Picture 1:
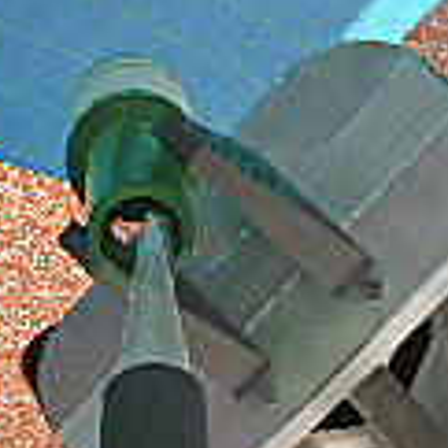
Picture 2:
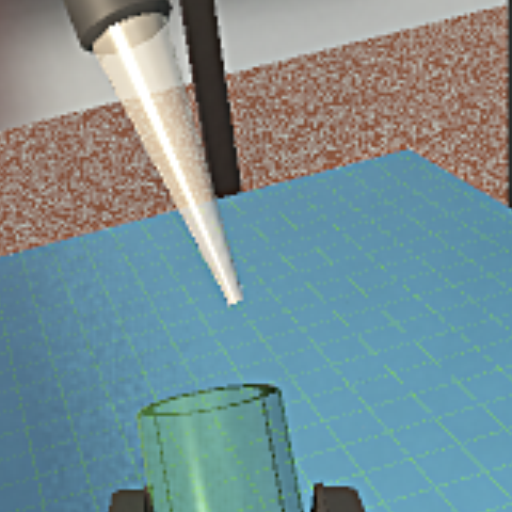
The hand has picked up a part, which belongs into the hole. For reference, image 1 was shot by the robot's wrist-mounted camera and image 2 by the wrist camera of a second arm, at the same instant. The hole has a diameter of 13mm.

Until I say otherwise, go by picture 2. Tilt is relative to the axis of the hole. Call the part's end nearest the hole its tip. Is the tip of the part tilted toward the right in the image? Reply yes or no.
yes
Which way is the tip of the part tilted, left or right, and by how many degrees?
Right, 12 degrees
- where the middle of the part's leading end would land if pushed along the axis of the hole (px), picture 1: [147, 191]
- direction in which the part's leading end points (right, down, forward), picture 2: [0.37, 0.93, 0.02]
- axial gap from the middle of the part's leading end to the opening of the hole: 12.3 mm
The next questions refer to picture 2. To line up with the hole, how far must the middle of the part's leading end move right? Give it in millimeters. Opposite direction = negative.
-5.5
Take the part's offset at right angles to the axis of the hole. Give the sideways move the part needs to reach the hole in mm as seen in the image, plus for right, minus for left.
-5.5 mm
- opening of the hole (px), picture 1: [140, 237]
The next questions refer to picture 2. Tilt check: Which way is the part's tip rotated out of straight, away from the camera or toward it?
The tip is rotated 11° away from the camera.
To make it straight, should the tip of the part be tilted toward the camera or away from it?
The tip should be tilted 11° toward the camera.
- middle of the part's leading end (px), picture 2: [236, 302]
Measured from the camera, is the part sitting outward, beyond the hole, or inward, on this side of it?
Outward
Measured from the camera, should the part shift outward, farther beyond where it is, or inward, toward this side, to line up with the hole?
Inward
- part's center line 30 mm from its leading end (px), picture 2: [146, 75]
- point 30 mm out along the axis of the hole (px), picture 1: [149, 318]
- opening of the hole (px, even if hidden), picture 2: [207, 400]
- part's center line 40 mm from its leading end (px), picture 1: [154, 423]
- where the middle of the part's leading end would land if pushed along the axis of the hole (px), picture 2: [254, 398]
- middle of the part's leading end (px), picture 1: [151, 219]
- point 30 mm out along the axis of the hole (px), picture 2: [166, 162]
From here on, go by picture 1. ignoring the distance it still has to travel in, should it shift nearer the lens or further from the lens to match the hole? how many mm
further from the lens, 7.1 mm
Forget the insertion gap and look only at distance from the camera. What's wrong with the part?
Too close to the camera.
